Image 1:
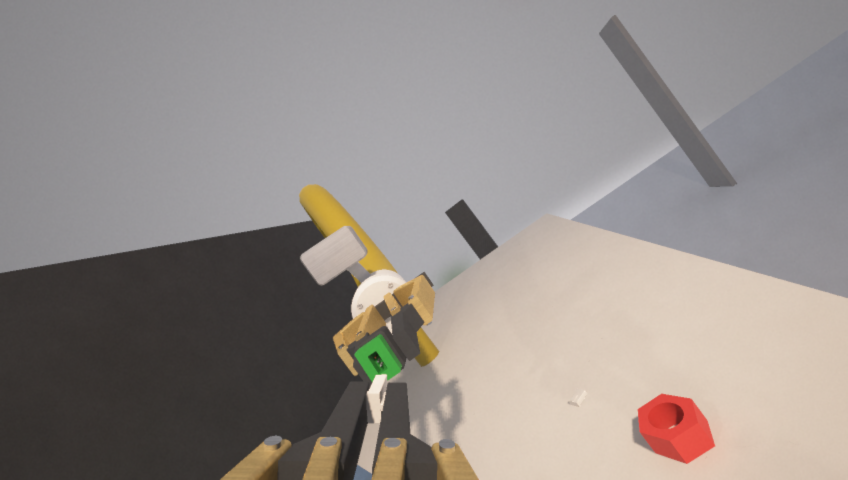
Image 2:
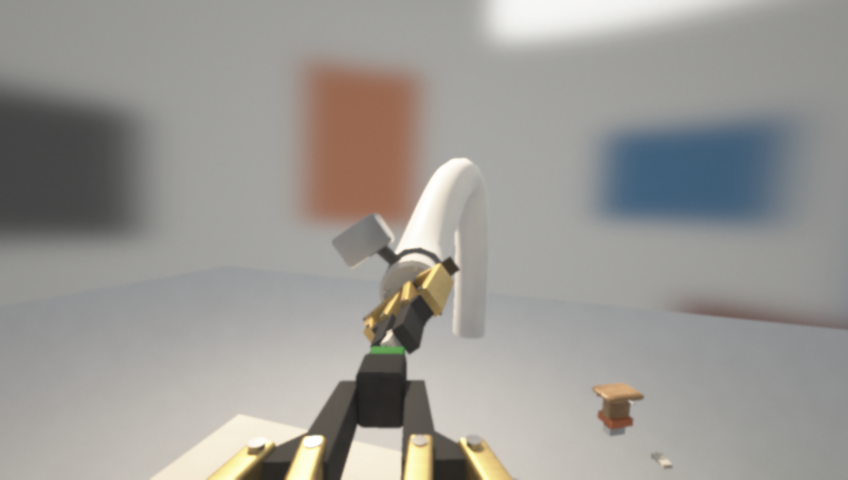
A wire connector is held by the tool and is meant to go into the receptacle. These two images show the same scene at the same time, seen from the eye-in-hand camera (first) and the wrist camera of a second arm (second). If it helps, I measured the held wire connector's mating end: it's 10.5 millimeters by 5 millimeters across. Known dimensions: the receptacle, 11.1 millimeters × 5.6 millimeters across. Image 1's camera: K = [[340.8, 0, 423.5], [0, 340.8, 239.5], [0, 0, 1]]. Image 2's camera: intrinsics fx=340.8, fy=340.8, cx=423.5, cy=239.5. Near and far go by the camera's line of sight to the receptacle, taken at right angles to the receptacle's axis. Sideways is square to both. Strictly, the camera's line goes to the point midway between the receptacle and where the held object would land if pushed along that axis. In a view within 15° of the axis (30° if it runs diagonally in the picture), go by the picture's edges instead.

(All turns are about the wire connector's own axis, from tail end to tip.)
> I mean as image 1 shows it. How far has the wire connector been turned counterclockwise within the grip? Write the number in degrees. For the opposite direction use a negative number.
+6

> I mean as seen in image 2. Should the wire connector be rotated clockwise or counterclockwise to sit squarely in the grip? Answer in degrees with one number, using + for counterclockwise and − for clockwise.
+6
